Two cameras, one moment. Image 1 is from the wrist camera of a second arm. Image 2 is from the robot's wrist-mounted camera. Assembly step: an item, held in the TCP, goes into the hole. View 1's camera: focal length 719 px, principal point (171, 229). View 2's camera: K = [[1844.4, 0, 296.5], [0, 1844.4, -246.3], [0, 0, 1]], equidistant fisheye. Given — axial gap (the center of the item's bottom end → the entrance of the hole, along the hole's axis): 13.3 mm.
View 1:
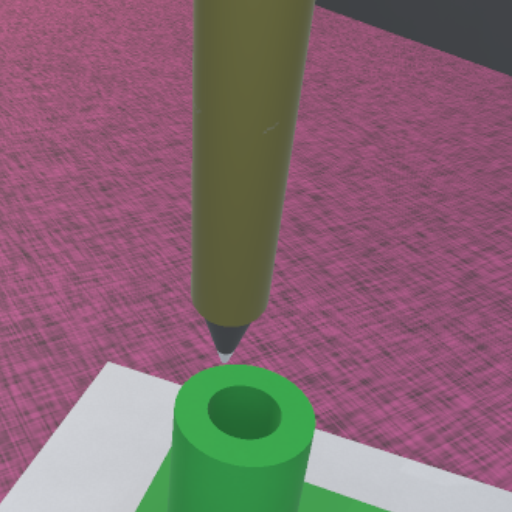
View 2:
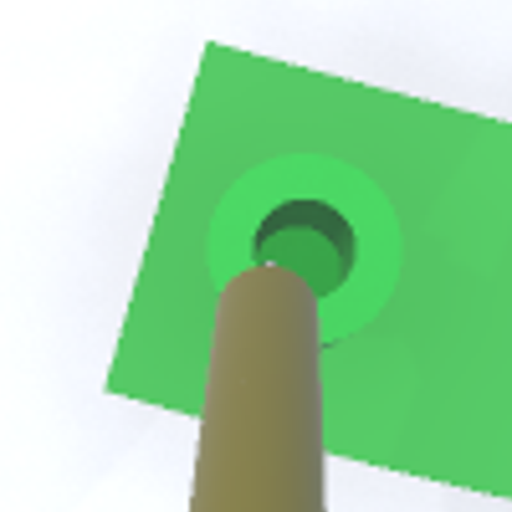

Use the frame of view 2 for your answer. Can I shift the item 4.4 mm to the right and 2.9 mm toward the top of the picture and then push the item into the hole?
Not yet. Swing the item's top 20.3° toward the top of the picture, pivoting on its lower end. Then make that move, and slide it straight in.

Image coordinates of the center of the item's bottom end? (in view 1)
(224, 360)

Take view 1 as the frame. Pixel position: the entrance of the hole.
(244, 411)

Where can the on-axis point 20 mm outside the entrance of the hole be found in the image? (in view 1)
(257, 319)

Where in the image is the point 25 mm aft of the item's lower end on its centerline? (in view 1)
(232, 267)

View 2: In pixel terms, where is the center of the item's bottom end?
(269, 265)

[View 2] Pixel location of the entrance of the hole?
(304, 249)

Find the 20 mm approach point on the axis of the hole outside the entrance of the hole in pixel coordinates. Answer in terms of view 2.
(309, 236)

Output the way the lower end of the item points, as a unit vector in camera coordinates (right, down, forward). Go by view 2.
[0.00, -0.01, 1.00]

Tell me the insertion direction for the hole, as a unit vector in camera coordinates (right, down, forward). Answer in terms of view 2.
[-0.02, 0.34, 0.94]

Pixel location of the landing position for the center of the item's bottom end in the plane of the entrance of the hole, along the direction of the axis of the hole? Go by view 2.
(269, 272)

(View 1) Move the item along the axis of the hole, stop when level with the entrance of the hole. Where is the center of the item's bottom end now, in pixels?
(217, 420)
